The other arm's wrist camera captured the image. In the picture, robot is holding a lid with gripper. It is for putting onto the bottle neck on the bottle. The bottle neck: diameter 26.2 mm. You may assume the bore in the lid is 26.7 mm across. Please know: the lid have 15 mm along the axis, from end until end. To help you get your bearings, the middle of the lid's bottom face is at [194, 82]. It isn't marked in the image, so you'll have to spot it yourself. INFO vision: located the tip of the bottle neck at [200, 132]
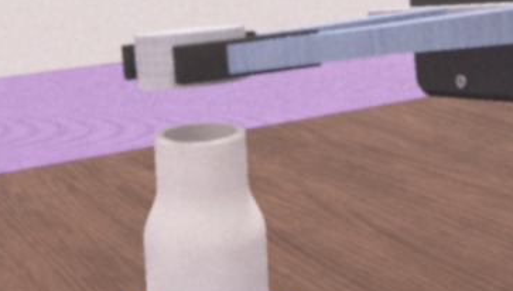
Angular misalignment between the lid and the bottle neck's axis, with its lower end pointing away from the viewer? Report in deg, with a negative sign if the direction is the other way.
-6

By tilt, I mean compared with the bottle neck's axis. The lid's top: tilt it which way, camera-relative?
Toward the camera.

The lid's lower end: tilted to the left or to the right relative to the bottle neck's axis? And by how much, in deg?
right, 2°

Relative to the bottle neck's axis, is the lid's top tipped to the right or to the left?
left

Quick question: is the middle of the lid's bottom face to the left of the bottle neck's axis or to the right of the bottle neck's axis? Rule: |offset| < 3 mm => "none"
none
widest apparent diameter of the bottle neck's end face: 87 px
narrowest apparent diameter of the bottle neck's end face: 21 px
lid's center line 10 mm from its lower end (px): [190, 47]
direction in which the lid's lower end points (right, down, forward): [0.09, 1.00, 0.03]
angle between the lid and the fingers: 90°
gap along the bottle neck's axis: 15 mm
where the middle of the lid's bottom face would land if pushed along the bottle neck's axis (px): [196, 133]
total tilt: 6°
